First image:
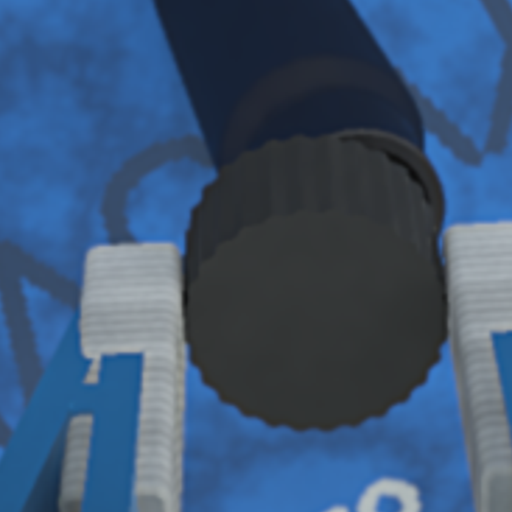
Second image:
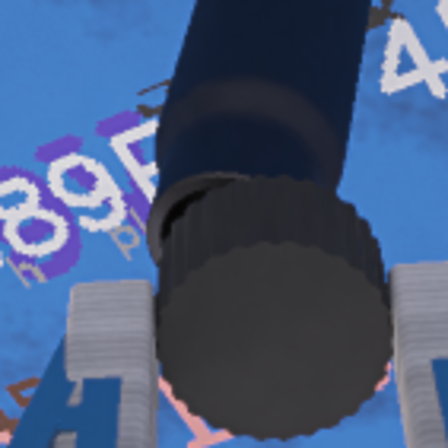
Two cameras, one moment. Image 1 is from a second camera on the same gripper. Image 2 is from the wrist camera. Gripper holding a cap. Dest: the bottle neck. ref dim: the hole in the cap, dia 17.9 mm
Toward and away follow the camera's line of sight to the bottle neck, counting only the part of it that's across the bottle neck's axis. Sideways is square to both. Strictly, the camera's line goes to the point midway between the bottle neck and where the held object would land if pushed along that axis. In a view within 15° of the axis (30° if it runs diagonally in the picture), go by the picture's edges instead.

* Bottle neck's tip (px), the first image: [355, 218]
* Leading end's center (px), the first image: [311, 245]
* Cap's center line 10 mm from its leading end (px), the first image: [314, 307]
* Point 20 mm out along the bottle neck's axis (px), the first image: [404, 315]
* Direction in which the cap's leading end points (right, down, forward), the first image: [0.00, -0.52, 0.86]
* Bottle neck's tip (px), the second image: [227, 243]
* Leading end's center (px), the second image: [270, 274]
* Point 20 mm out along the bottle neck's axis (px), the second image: [197, 371]
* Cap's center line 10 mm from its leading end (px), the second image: [273, 329]
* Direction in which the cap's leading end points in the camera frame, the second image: [0.00, -0.52, 0.86]
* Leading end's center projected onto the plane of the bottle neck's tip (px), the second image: [276, 246]
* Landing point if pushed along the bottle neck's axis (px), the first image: [301, 224]
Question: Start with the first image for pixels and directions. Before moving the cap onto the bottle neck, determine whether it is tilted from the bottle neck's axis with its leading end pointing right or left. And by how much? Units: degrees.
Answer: 11 degrees right
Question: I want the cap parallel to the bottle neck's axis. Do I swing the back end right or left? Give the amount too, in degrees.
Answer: 11 degrees right
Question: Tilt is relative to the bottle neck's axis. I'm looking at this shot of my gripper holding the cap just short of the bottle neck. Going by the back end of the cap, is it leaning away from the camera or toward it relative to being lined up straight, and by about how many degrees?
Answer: Away from the camera, 3°
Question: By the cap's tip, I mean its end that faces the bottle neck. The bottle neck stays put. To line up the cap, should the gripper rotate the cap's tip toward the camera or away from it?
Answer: Rotate the tip 3° away from the camera.
